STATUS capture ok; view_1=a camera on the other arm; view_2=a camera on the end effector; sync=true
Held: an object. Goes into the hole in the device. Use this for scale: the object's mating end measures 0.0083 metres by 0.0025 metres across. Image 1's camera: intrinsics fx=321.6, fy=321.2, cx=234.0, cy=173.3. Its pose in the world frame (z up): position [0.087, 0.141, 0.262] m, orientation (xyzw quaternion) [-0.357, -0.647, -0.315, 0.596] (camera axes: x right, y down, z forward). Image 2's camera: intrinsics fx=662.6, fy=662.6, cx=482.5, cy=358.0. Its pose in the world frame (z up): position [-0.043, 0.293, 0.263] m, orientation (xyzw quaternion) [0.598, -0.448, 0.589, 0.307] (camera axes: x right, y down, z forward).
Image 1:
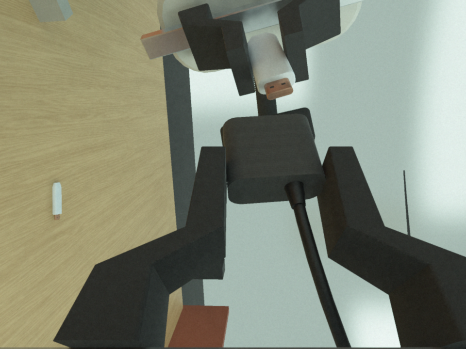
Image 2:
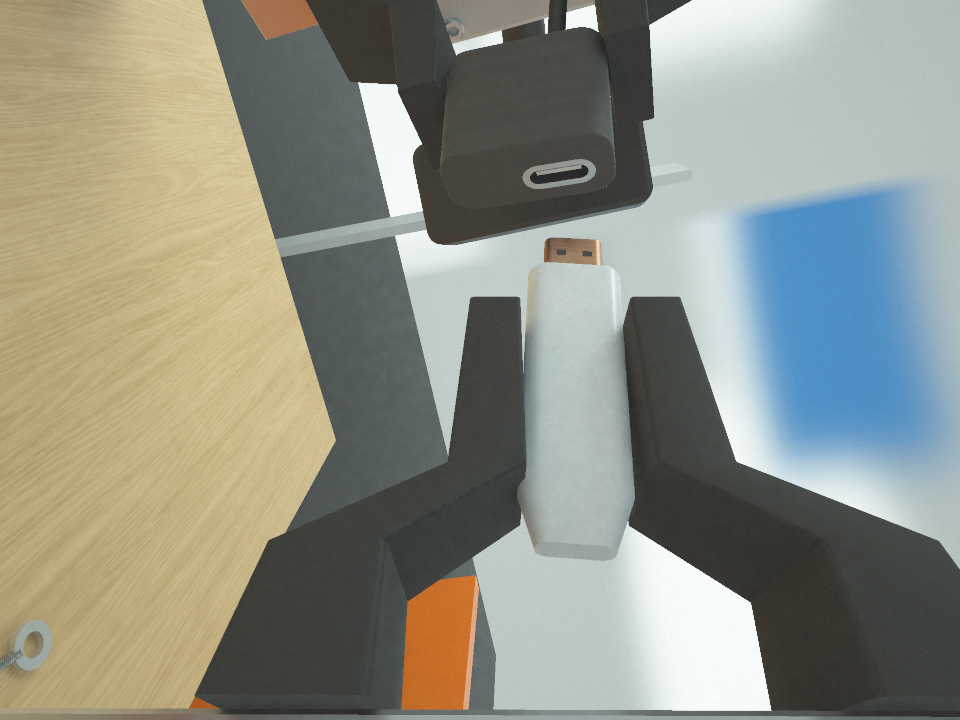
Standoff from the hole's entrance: 9.5 mm
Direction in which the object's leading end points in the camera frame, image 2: [0.08, -0.79, 0.61]
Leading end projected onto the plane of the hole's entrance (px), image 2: (571, 193)

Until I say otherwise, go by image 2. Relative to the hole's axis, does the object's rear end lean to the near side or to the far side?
Near side

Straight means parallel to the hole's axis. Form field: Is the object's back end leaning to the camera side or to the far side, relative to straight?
The back end leans 11° to the camera side.
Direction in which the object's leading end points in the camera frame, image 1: [0.07, 0.67, -0.74]
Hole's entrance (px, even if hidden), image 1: (280, 126)
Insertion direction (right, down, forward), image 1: [0.08, 0.80, -0.59]
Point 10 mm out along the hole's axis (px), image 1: (274, 104)
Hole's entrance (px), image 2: (558, 174)

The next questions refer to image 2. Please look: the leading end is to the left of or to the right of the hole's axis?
Right

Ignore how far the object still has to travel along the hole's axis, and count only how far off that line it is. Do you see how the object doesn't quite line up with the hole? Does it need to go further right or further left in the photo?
It needs to go further left.
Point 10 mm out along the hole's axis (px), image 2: (560, 229)
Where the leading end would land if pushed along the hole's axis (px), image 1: (285, 115)

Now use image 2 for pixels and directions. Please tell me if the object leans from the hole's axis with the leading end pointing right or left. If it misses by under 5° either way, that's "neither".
neither
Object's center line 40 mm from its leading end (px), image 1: (262, 44)
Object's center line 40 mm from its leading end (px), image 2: (575, 494)

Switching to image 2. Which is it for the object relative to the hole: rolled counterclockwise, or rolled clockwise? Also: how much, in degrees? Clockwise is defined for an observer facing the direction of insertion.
Clockwise, 15°
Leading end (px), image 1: (280, 94)
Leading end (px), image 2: (572, 243)

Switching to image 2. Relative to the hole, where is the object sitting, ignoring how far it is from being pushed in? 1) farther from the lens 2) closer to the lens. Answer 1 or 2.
1

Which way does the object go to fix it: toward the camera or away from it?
Toward the camera, 4.2 mm.

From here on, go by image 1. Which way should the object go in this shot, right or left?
It should go left.

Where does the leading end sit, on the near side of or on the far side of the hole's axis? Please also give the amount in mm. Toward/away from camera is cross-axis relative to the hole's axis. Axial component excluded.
Near side, 3.9 mm

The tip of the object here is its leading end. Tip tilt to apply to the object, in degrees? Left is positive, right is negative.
+3°
